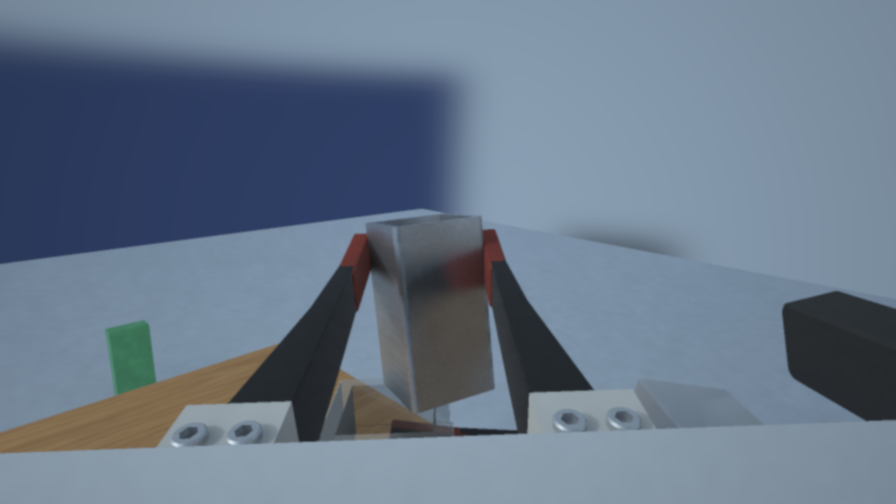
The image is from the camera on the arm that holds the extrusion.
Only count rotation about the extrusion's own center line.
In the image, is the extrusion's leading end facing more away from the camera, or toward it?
away
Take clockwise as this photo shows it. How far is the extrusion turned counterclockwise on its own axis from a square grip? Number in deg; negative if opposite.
26
